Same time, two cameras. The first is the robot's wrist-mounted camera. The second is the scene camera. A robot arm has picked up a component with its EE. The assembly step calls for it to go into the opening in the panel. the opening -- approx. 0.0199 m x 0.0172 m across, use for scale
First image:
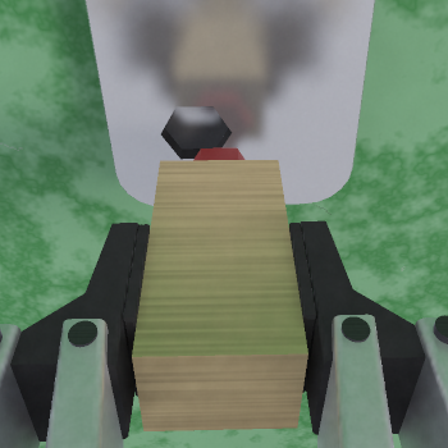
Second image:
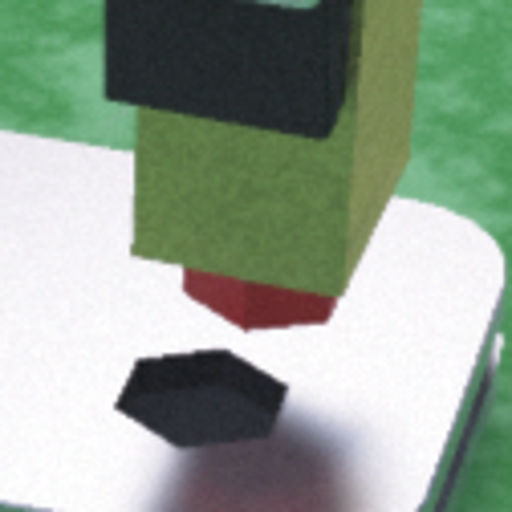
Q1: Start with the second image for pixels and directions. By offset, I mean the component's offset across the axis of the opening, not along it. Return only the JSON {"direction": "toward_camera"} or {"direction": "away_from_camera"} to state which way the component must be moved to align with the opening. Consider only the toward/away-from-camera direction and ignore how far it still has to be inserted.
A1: {"direction": "toward_camera"}
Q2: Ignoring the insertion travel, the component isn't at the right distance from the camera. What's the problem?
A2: It's too far from the camera.
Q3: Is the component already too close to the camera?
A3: No
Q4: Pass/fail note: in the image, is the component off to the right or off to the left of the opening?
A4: Off to the right
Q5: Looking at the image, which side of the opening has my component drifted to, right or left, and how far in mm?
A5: Right, 6.4 mm
